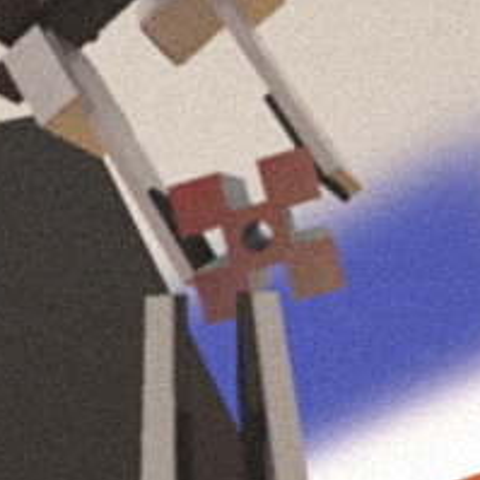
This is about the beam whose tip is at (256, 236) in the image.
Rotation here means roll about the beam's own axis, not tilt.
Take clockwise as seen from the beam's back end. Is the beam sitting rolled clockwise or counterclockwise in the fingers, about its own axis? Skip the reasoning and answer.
counterclockwise
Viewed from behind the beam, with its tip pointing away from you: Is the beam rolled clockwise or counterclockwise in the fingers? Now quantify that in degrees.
counterclockwise, 21.1°
